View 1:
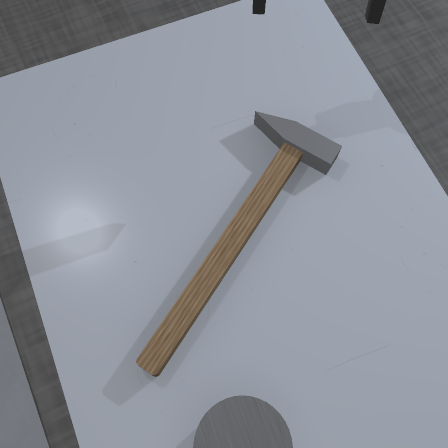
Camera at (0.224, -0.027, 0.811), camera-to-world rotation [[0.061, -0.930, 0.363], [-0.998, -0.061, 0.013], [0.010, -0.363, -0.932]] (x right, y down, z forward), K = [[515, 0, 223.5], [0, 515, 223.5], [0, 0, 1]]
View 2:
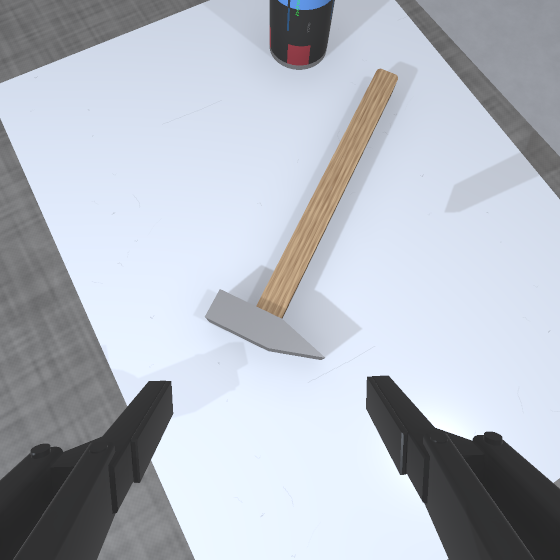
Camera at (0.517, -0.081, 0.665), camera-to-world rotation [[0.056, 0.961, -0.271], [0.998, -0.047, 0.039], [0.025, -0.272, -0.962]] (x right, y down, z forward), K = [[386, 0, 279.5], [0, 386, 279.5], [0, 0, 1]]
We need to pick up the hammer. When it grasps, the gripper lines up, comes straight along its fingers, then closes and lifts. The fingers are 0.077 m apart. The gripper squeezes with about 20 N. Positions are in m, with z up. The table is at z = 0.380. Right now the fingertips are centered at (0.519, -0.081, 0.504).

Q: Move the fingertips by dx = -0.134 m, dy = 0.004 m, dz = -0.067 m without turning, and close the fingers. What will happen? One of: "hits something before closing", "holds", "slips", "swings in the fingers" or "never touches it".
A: never touches it
